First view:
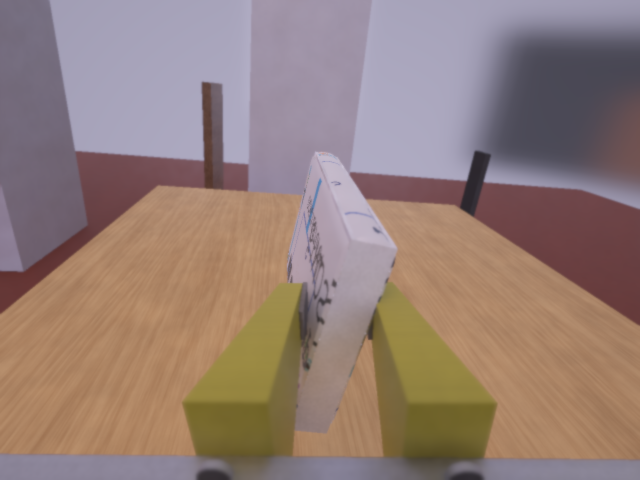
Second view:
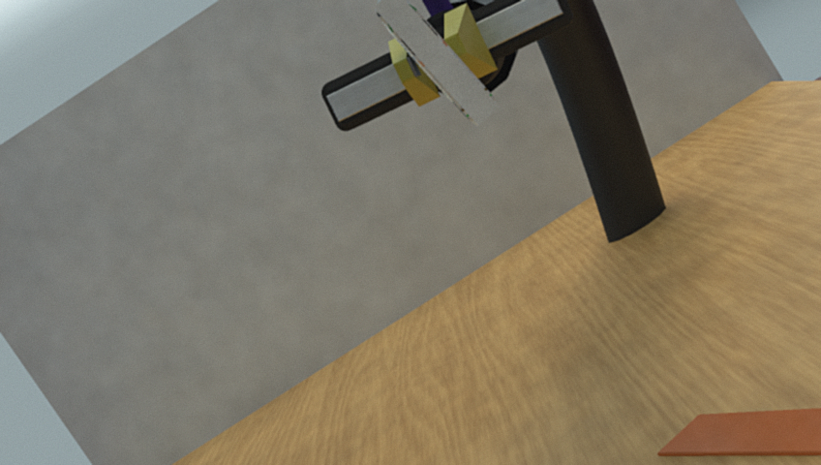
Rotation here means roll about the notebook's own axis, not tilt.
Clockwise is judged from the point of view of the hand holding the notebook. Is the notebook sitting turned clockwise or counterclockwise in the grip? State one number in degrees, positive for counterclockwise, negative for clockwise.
-16.4
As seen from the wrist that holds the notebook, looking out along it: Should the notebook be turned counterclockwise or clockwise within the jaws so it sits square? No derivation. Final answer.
Counterclockwise
